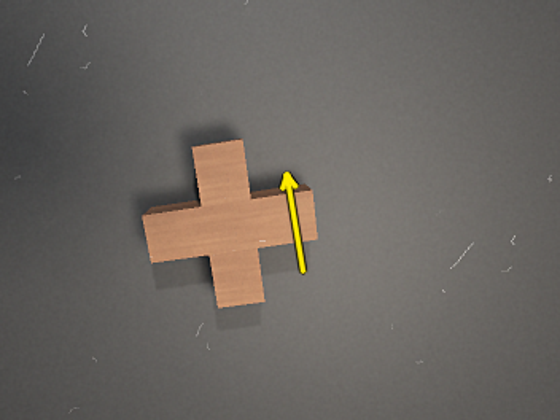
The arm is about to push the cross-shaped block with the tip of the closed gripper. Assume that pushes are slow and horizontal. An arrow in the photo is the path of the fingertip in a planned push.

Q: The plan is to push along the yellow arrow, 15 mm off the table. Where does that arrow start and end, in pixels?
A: From [303, 271] to [286, 174]

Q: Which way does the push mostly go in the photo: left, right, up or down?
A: up

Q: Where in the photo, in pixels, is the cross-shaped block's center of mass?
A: [230, 222]

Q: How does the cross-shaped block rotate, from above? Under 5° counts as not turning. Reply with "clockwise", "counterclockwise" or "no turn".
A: counterclockwise
